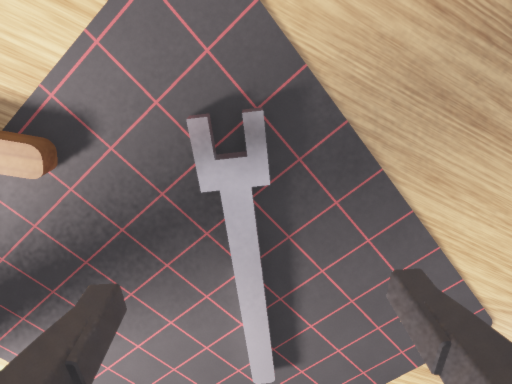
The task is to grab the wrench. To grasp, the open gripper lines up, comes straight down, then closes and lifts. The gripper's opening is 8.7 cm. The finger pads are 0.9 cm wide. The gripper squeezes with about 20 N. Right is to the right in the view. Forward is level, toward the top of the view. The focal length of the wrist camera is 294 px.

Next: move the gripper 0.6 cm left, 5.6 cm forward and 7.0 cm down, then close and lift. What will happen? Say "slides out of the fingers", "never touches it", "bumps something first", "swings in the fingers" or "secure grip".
never touches it
